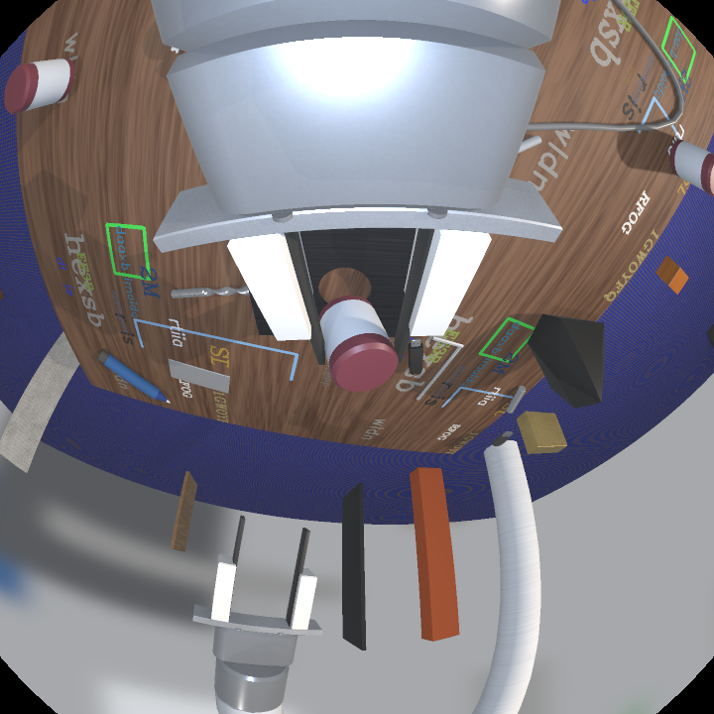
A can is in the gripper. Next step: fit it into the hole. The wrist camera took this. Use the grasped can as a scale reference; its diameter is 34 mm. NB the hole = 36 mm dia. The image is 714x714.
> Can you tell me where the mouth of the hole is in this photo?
(344, 290)

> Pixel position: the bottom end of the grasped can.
(346, 317)

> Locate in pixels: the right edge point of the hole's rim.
(371, 291)

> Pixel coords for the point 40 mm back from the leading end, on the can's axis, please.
(364, 366)

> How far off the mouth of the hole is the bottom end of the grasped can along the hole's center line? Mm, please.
31.5 mm

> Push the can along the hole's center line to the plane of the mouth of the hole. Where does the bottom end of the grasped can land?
(346, 288)

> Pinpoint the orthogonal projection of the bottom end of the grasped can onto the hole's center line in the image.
(343, 320)

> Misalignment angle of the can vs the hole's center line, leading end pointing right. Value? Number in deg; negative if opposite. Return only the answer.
-14

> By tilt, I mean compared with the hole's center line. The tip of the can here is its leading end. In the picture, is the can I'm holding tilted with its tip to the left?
Yes

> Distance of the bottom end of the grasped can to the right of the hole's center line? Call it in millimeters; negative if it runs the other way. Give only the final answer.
1.3

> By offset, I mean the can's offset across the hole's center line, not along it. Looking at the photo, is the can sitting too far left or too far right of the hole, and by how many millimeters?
Too far right, 1.3 mm

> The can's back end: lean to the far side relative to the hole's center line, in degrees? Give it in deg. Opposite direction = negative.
-2

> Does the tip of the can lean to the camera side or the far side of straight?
It leans to the far side, by 2°.

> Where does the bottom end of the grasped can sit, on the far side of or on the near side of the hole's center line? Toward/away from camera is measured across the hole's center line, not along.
Near side
